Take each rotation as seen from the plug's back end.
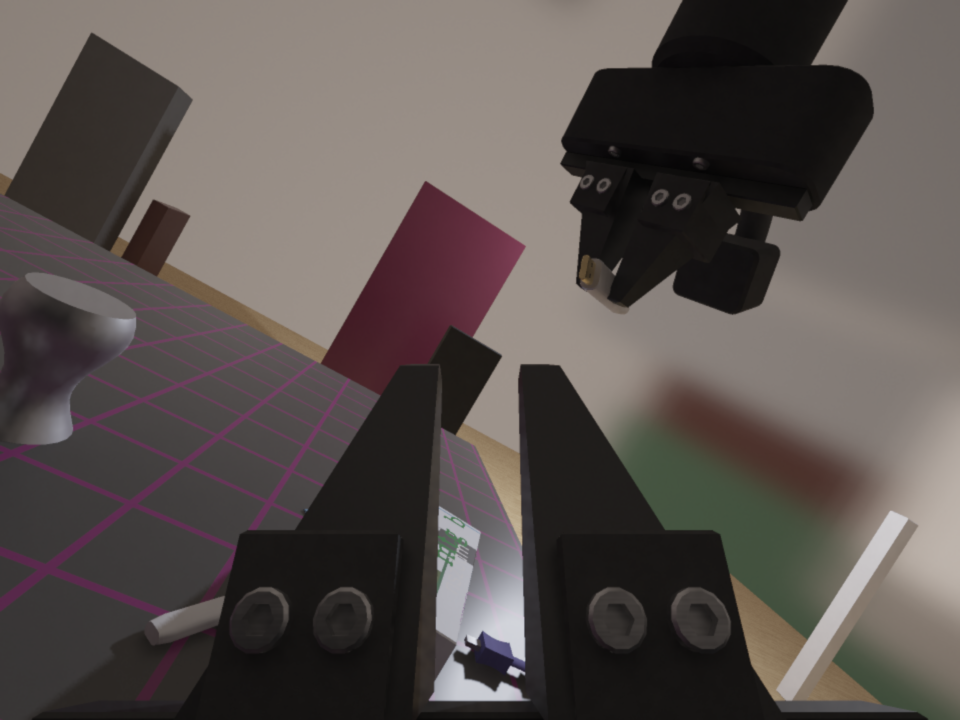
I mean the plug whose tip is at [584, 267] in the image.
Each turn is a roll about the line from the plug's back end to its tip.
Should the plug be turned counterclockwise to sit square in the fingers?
yes
